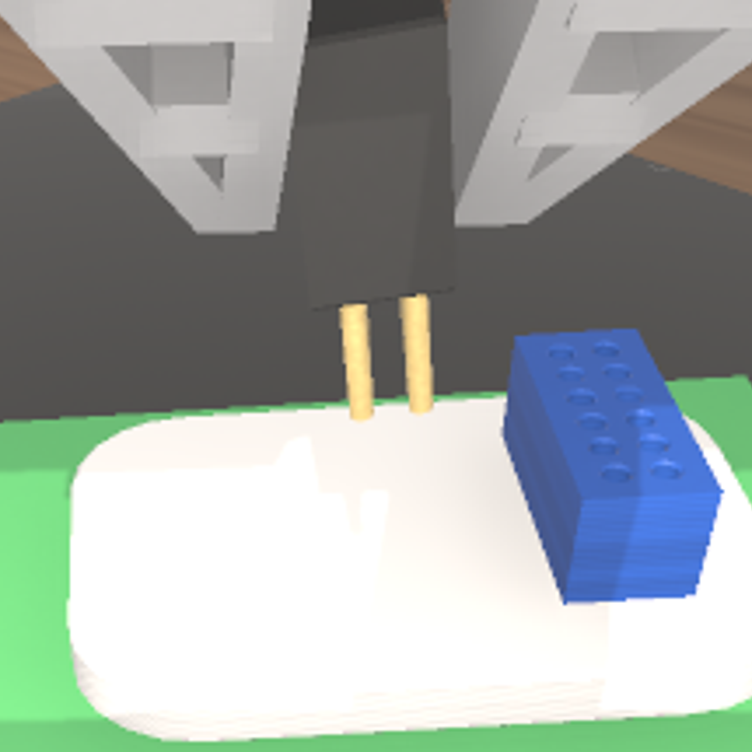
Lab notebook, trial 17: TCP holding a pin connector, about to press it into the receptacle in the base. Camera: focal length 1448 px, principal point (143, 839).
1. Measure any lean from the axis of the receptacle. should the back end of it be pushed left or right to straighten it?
right

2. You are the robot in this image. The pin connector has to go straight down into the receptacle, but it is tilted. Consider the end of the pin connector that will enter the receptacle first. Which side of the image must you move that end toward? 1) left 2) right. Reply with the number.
1

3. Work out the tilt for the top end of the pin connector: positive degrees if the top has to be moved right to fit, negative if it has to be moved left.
+7.4°

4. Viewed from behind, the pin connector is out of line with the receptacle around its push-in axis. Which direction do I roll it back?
Counterclockwise

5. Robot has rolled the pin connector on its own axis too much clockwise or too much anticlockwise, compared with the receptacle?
clockwise

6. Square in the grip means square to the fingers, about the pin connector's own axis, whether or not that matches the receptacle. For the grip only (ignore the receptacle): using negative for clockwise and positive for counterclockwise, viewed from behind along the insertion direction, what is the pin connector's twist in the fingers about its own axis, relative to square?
-5.6°

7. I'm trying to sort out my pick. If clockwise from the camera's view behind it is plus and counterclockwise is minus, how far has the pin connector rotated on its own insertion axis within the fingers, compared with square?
5.6°

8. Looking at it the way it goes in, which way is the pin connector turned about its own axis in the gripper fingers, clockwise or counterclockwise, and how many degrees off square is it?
5.6° clockwise

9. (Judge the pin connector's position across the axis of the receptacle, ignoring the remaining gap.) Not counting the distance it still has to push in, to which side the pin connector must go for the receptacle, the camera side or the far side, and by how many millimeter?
To the far side, 14.5 mm.

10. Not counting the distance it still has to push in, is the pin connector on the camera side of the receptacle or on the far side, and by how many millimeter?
On the camera side, 14.5 mm.

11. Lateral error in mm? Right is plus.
-15.6 mm

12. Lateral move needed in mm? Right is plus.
15.6 mm

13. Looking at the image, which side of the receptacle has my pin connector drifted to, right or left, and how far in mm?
Left, 15.6 mm
